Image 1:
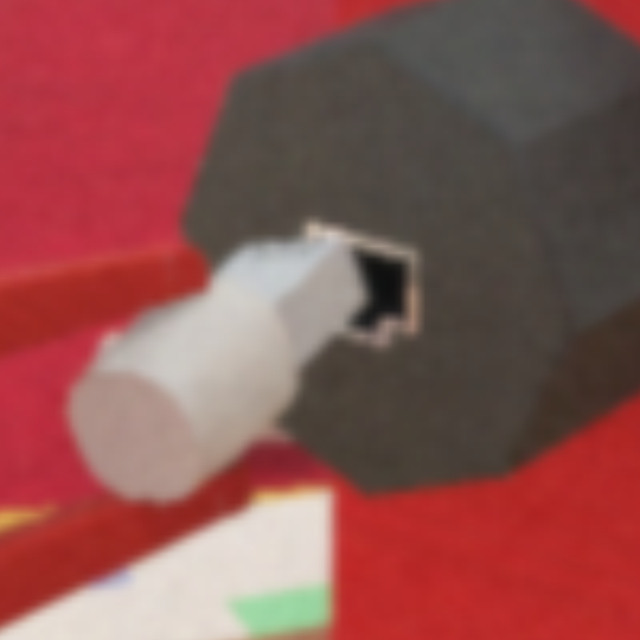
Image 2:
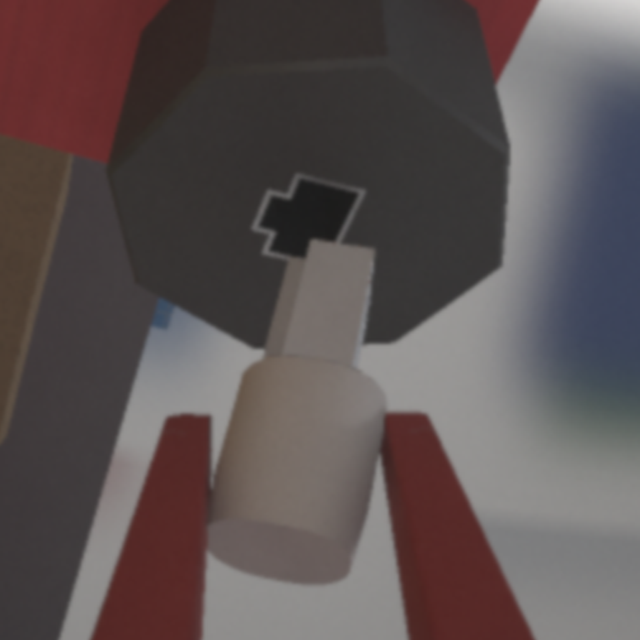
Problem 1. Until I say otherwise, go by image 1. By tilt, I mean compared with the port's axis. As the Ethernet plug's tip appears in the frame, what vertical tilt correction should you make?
Tip tilted down
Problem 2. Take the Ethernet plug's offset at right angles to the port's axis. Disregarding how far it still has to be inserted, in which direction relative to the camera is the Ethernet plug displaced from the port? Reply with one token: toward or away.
toward
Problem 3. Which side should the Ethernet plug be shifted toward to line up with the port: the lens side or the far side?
the far side
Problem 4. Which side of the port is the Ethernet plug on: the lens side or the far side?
the lens side
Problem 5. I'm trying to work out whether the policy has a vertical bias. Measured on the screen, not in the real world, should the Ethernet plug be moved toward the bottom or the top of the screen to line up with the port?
Bottom
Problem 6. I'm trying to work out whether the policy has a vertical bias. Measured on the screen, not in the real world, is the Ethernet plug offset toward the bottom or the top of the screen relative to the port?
Top
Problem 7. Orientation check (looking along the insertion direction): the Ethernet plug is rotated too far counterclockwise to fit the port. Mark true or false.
True
